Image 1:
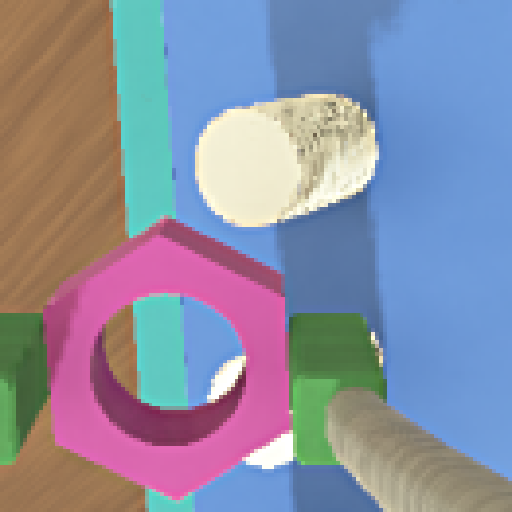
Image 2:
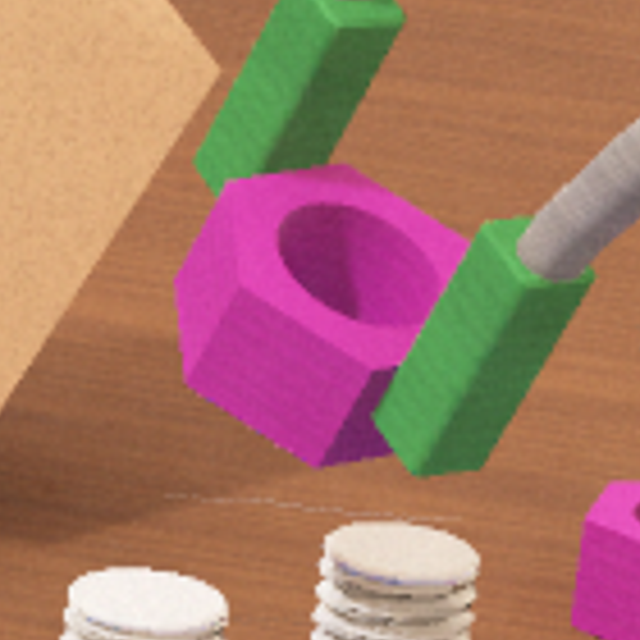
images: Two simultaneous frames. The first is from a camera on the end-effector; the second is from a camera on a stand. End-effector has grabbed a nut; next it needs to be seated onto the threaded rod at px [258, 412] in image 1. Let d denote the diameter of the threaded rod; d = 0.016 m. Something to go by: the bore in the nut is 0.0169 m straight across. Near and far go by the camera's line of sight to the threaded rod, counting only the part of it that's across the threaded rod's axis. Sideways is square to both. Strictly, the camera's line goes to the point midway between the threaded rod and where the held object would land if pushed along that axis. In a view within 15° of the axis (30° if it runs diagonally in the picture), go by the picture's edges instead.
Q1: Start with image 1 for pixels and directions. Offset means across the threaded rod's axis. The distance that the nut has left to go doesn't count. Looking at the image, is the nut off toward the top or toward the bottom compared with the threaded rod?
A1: It's off toward the top of the image.
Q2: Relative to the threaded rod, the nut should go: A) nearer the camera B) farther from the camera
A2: B
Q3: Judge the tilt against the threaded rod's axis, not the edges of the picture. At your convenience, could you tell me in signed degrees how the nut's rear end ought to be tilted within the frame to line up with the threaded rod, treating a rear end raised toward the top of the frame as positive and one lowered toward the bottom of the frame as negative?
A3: +13°
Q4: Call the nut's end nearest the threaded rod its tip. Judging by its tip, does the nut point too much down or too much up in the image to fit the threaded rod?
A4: up
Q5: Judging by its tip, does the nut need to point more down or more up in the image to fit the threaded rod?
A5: down
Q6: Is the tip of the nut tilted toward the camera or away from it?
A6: away
